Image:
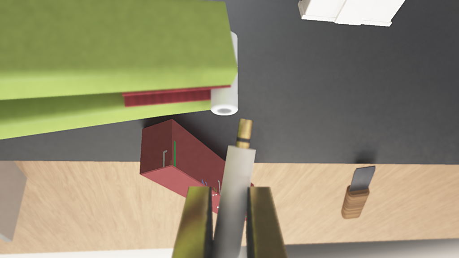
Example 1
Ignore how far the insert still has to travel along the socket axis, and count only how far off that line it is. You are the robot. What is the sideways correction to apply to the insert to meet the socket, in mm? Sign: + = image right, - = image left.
-6.4 mm
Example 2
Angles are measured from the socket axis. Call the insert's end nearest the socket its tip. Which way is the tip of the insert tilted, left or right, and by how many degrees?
Right, 9 degrees
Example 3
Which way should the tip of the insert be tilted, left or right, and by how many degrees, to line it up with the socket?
Left, 9 degrees
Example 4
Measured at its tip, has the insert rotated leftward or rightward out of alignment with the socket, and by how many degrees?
Rightward, 9°
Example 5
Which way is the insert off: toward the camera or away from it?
Away from the camera, 4.8 mm.
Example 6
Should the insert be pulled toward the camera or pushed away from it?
pulled
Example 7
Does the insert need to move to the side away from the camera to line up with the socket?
No
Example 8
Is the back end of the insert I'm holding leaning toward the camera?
No.
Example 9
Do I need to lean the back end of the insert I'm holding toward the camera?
Yes.
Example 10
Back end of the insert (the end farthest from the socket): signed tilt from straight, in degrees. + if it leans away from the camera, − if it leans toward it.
19°
